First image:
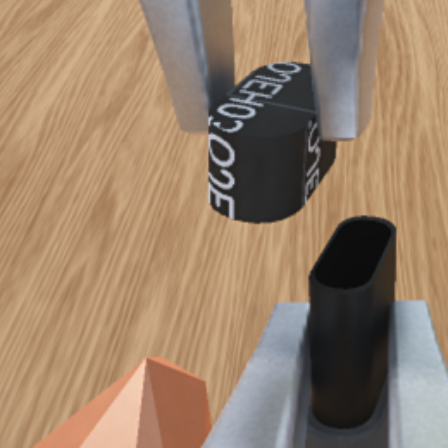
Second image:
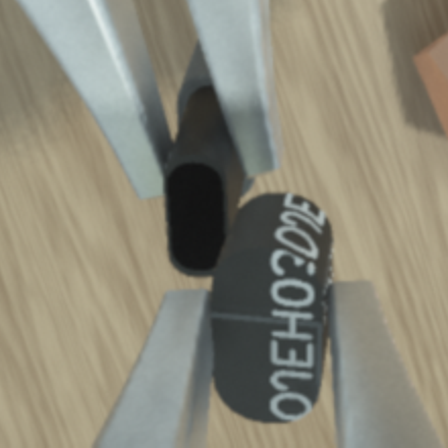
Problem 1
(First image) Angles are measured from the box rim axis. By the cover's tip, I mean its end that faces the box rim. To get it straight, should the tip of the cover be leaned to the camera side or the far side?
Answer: Lean it 4° to the camera side.

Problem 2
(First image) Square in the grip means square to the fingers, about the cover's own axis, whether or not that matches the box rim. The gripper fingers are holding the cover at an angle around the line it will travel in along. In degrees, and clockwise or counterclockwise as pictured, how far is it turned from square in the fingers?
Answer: 3 degrees, clockwise

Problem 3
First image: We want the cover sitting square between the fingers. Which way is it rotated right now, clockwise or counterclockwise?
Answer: Right now it's rotated clockwise, by 3°.

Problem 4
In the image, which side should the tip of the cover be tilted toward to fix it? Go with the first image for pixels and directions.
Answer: Right

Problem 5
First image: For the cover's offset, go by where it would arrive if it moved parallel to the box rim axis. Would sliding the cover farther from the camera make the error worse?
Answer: Yes

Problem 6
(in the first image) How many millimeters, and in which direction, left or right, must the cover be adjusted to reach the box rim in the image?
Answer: 12.4 mm, right

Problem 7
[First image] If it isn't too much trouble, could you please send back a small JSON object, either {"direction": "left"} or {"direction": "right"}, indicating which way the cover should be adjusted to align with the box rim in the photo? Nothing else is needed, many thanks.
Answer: {"direction": "right"}
